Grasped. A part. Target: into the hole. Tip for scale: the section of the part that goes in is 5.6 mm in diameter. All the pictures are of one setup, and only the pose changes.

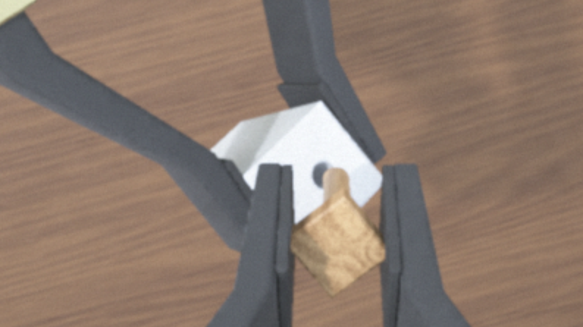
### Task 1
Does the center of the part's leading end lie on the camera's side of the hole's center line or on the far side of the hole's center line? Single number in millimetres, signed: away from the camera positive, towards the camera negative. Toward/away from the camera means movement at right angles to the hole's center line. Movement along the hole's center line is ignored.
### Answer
-1.0
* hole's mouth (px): (325, 175)
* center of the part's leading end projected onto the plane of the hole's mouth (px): (321, 180)
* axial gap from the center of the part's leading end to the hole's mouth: 7.4 mm

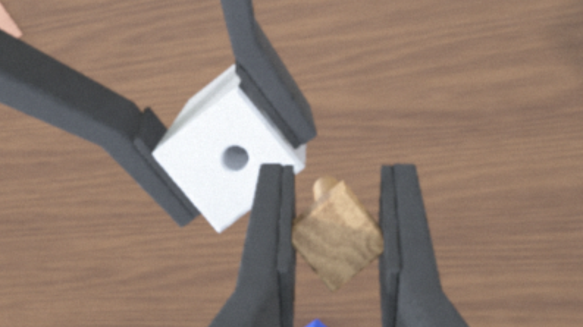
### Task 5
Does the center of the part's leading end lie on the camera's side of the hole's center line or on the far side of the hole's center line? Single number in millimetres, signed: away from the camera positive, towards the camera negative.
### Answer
+0.3
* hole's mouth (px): (235, 158)
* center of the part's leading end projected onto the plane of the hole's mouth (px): (326, 173)
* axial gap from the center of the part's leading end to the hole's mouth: 10.7 mm

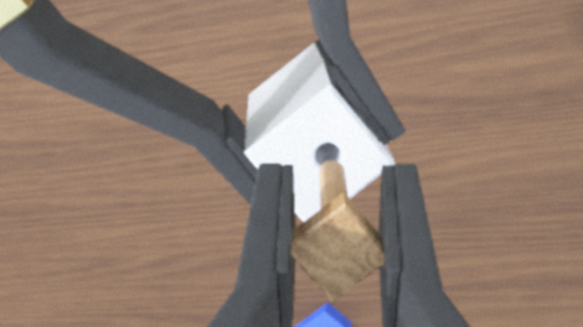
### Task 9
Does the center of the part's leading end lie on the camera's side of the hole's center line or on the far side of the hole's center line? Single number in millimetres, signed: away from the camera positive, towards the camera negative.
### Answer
-0.1
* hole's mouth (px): (328, 156)
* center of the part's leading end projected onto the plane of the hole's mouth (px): (327, 155)
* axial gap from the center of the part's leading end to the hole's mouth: 11.6 mm

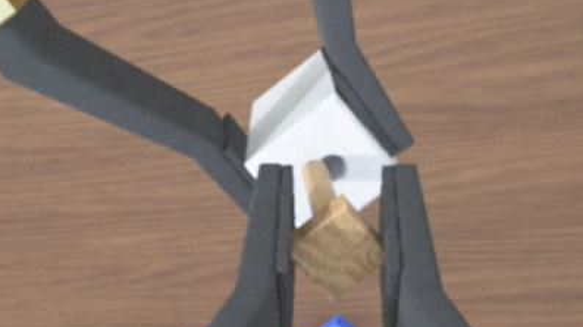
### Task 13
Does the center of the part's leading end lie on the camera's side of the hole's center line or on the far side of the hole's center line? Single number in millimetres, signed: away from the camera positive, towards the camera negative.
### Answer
-0.7
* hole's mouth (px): (332, 168)
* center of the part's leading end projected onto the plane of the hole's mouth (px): (313, 168)
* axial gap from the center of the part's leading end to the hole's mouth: 2.2 mm

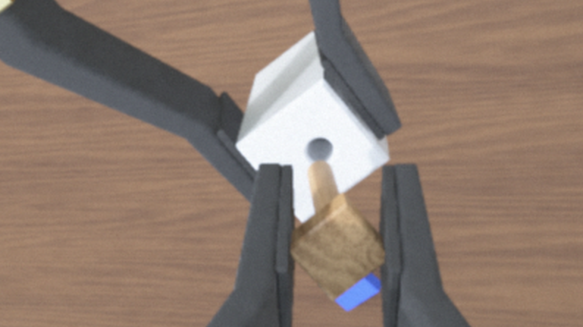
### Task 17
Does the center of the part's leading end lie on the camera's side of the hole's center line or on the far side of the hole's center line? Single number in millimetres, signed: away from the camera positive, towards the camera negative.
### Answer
+1.4
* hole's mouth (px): (320, 151)
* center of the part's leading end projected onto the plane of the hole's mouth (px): (320, 157)
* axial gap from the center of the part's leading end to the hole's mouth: 8.6 mm

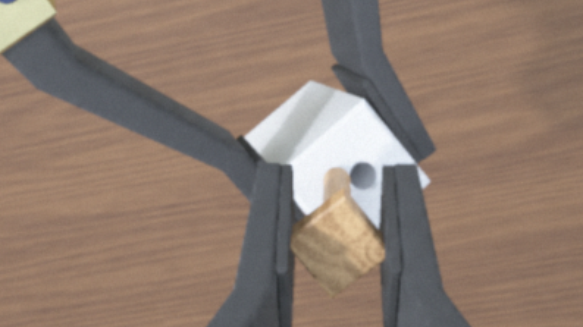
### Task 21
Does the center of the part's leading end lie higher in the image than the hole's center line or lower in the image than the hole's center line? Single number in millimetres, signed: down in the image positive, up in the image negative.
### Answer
+0.3
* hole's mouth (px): (363, 176)
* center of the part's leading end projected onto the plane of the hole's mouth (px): (335, 178)
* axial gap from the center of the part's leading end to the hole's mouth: 0.9 mm

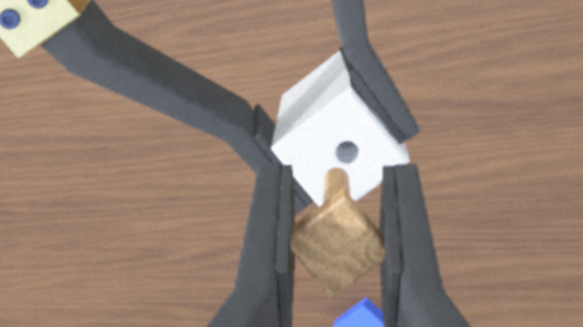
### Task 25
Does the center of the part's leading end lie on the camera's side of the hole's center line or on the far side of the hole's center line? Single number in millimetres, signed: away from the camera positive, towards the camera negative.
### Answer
-3.3
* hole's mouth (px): (347, 153)
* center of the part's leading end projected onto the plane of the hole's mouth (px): (335, 140)
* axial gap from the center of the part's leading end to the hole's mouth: 28.1 mm

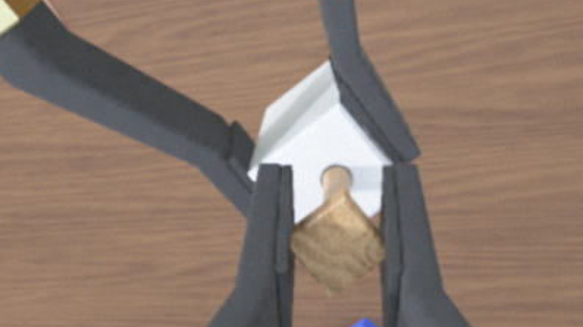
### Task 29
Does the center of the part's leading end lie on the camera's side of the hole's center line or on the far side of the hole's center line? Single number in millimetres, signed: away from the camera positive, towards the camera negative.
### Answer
0.0
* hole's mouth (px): (336, 179)
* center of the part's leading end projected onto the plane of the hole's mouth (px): (336, 179)
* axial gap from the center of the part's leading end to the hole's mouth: 0.1 mm
